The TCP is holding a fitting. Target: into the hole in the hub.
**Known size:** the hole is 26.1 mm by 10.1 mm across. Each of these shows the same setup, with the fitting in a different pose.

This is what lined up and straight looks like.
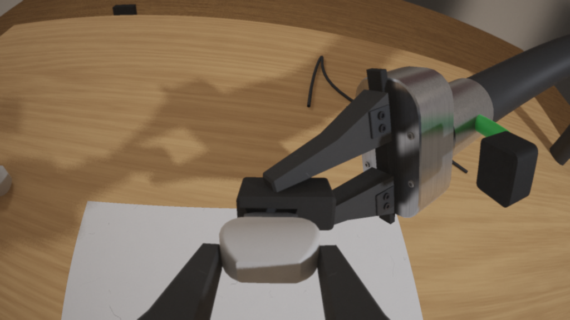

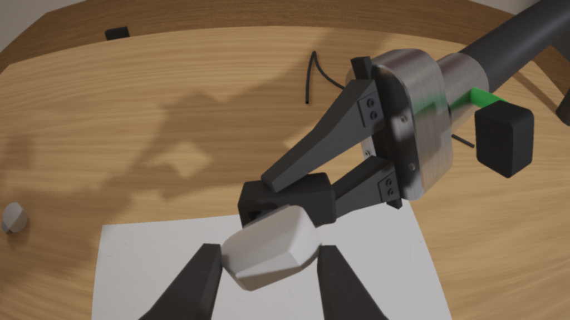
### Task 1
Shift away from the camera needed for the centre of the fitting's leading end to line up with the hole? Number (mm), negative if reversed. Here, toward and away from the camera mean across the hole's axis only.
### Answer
2

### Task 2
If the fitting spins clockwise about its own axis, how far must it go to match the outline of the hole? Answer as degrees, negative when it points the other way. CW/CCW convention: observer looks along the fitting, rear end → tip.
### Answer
21

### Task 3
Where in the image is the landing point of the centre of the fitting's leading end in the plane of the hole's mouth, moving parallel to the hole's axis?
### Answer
[271, 215]

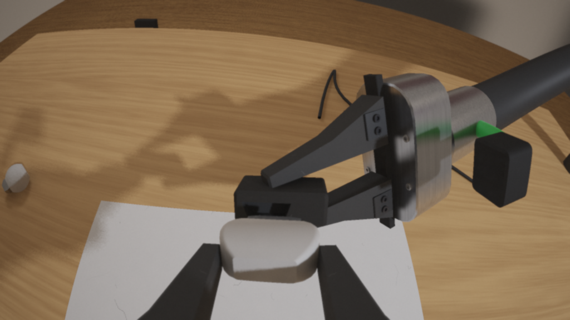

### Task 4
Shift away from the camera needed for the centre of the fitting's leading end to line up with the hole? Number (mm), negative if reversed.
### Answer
-1

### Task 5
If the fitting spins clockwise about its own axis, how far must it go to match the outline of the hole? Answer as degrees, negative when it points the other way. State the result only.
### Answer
0

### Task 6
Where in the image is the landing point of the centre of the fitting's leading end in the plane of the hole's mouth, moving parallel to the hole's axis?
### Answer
[276, 214]

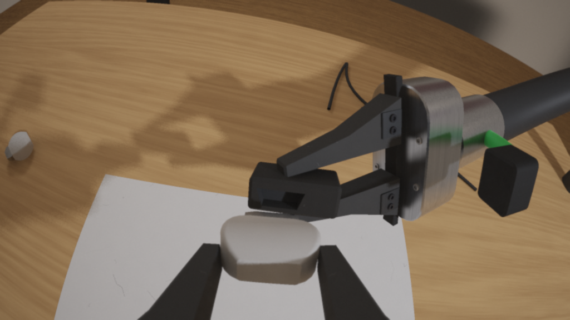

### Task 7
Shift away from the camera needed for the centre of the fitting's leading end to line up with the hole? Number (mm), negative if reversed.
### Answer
-4

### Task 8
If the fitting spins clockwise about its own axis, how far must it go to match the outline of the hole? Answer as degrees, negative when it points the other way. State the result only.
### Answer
0

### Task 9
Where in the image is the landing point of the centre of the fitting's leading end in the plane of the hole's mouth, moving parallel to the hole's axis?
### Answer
[274, 205]

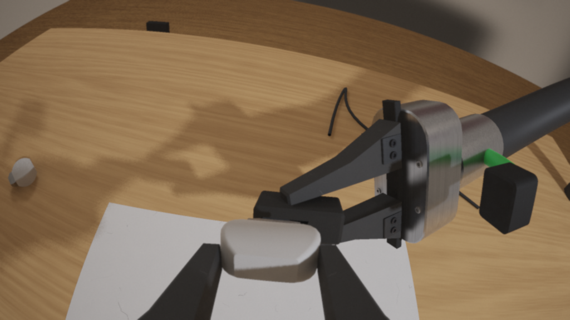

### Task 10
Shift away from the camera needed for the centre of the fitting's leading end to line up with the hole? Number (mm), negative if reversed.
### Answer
5

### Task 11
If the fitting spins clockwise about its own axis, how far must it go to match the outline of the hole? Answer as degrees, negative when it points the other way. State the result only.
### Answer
1

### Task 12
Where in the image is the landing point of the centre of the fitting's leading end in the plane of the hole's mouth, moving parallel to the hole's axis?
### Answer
[276, 217]

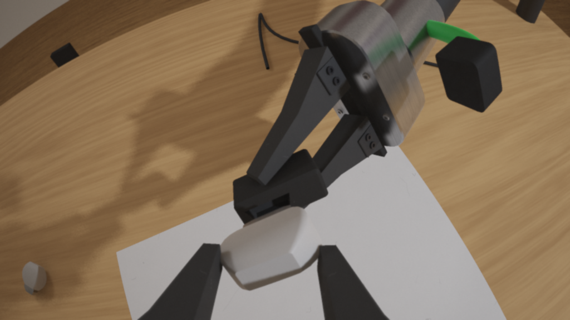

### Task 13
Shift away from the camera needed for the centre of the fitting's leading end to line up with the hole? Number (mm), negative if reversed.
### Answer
3

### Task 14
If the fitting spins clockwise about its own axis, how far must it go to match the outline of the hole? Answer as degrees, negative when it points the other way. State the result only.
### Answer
3

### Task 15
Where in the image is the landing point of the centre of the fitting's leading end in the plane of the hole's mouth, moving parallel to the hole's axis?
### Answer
[268, 205]

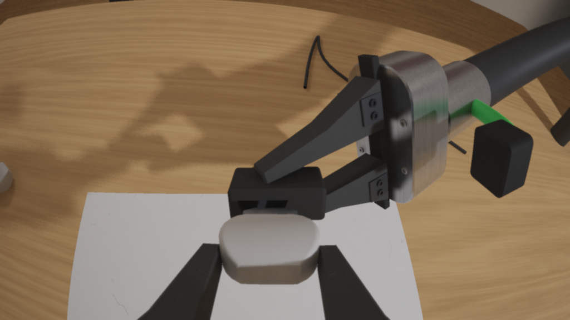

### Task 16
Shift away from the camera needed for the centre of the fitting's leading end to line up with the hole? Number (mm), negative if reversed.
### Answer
0

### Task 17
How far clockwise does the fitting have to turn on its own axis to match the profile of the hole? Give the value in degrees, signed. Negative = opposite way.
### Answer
-1

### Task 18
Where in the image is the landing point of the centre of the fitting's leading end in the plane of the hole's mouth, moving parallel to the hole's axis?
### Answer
[270, 208]

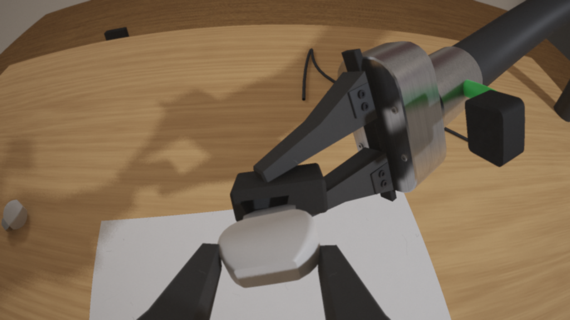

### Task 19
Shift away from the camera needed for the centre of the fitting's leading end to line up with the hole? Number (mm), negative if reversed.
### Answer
1

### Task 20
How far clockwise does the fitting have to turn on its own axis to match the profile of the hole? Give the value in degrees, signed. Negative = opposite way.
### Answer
7

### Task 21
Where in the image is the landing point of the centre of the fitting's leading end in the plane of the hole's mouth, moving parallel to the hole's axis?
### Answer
[272, 206]
